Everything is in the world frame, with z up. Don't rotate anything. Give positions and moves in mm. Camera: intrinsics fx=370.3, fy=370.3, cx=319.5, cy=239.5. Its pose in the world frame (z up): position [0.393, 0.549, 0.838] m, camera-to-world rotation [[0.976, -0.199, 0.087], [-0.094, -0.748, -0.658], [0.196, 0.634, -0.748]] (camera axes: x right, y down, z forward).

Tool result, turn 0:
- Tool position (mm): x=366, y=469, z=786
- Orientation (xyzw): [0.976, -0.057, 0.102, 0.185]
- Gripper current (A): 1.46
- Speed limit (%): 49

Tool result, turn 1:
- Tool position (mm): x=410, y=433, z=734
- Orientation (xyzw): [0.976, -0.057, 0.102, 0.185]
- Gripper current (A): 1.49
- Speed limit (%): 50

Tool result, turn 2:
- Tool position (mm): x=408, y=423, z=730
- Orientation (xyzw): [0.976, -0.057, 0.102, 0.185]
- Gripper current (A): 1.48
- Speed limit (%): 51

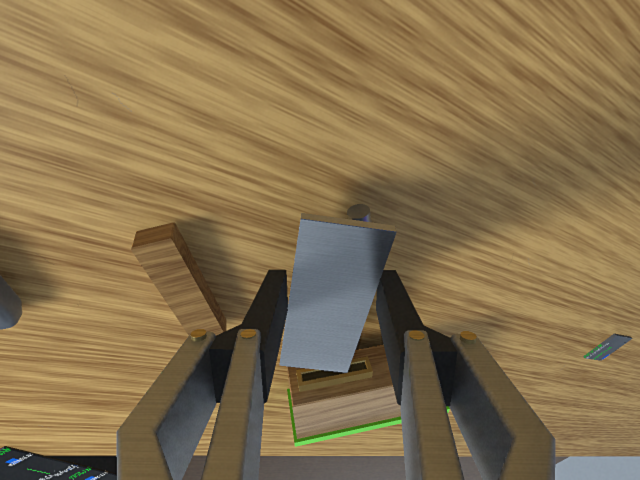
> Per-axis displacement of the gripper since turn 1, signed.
x=-2, y=-10, z=-4
